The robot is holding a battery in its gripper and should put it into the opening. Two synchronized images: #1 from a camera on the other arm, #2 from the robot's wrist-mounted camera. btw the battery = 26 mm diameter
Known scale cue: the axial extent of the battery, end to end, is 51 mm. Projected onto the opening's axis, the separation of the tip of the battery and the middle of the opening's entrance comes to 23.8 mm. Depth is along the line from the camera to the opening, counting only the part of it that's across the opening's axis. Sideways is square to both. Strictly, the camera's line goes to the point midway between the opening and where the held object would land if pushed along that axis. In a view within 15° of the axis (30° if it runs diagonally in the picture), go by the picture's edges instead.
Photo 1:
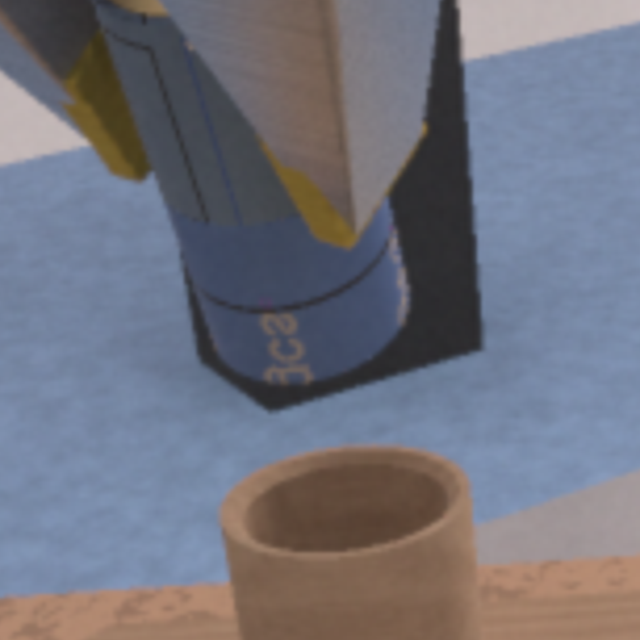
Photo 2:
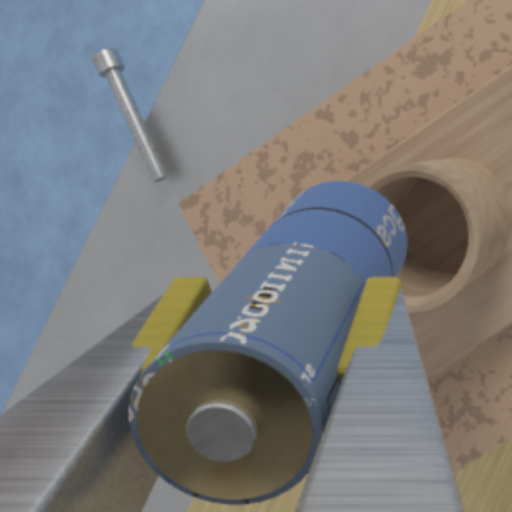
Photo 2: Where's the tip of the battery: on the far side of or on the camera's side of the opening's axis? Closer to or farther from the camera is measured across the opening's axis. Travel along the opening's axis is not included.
far side

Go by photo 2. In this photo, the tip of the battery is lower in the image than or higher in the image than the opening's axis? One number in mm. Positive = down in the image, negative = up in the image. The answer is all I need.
-5

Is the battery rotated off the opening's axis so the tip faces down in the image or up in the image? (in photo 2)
up

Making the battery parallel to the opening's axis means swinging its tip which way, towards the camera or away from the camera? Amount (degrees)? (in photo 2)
towards, 1 degree
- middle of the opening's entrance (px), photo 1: [344, 497]
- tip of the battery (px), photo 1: [310, 314]
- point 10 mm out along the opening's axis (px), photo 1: [335, 429]
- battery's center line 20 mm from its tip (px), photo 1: [273, 186]
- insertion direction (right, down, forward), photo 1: [0.10, 0.84, 0.53]
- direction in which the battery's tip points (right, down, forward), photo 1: [0.18, 0.59, 0.79]
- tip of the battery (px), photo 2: [343, 239]
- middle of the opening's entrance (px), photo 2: [409, 237]
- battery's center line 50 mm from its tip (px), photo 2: [224, 427]
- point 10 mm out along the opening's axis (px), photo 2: [392, 244]
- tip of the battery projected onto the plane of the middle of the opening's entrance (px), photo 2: [391, 222]
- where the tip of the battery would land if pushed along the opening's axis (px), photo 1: [332, 481]

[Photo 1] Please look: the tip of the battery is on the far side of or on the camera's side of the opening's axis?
far side

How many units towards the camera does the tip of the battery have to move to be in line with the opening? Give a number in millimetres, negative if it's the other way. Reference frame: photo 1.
6
